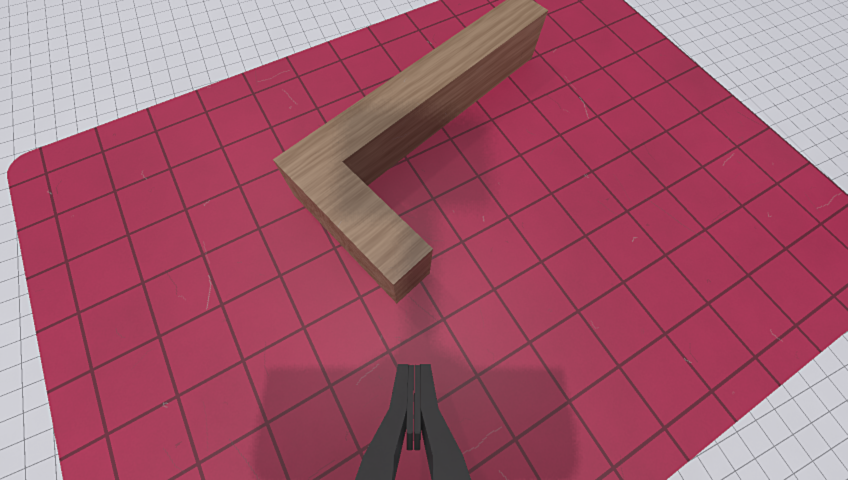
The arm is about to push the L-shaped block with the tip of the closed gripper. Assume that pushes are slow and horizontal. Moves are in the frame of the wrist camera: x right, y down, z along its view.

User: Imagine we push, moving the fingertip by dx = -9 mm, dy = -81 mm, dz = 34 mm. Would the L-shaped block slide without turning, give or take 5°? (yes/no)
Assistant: no

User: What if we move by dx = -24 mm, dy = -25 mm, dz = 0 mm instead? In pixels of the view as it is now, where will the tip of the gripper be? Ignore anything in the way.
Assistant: (352, 308)

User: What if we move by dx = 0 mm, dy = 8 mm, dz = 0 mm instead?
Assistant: (414, 393)

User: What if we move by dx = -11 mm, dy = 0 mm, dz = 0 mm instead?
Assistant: (387, 372)

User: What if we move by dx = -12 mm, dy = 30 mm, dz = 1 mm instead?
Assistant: (384, 447)
